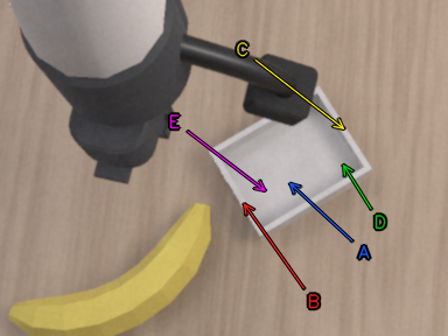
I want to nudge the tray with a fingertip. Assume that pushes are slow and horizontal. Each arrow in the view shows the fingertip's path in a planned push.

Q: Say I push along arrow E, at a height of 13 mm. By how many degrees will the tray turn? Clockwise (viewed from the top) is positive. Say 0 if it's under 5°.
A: -33
